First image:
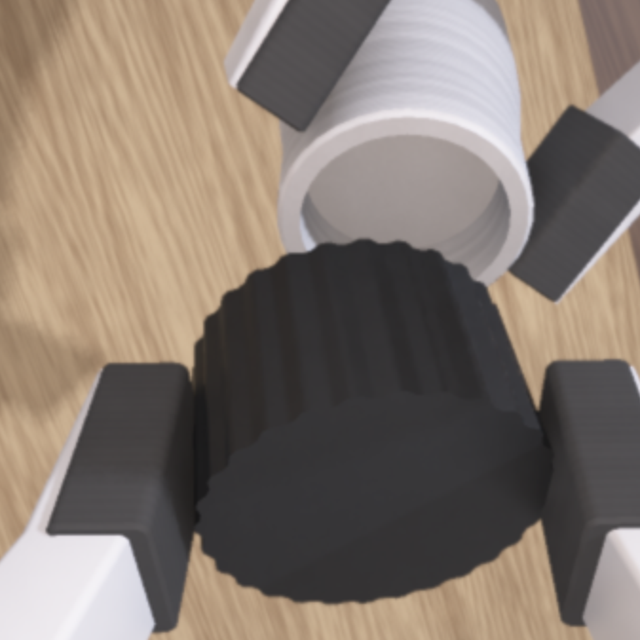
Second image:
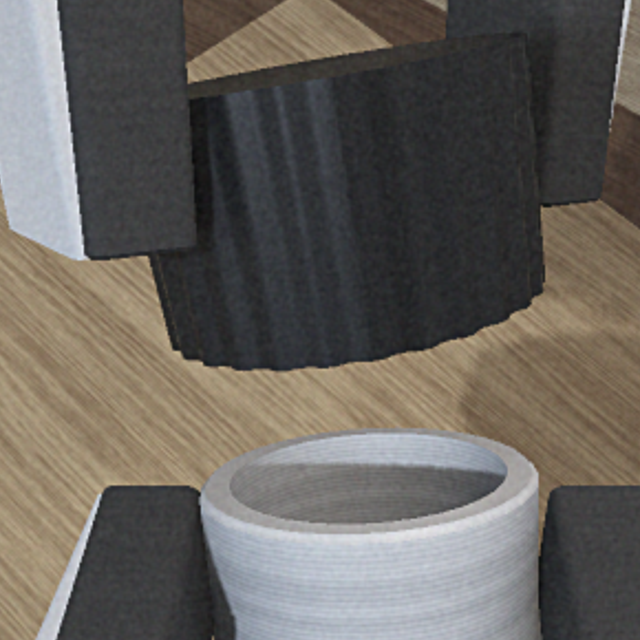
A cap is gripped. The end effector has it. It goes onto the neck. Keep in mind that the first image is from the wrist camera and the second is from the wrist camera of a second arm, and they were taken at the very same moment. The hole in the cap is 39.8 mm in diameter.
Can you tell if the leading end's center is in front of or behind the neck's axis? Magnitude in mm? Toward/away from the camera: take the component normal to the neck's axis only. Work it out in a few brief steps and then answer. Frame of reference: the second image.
The second image: leading end at (355, 303), neck at (368, 472)
The first image: leading end at (351, 363), neck at (405, 226)
Let g be the gap along the axis, d the offset away from the second image's camera, and s the offset to the right in the second image
s ≈ -0.2 mm
In the second image it looks 20.7 mm out along the axis: 0.95 g + 0.32 d = 20.7
In the first image it looks -9.0 mm across the axis (right is positive): -0.64 d - 0.77 s = -9.0
Solving: g = 17.0 mm, d = 14.3 mm
Answer: Behind, 14.3 mm
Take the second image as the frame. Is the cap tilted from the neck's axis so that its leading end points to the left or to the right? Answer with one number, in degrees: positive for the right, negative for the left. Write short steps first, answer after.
Leading end at (355, 303)
20 mm back along its center line: (327, 130)
If it were straight, that would be at (345, 127)
The difference has a component of 17.9 px to the left
At about 8.79 px/mm, that's 17.9 / 8.79 = 2.0 mm
Its rear end leans asin(2.0 / 20) = 6° that way, so its leading end points to the right
Answer: 6
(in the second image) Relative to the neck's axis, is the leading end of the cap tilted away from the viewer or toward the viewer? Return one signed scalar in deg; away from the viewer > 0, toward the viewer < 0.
6
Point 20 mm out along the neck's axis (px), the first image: (410, 320)
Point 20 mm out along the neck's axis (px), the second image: (357, 296)
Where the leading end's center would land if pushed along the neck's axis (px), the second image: (364, 437)
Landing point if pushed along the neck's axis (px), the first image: (352, 284)
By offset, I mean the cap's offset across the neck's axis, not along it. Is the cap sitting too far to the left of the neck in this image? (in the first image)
Yes
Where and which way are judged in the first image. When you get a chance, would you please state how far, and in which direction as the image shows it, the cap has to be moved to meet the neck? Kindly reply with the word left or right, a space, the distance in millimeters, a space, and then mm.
right 8.4 mm
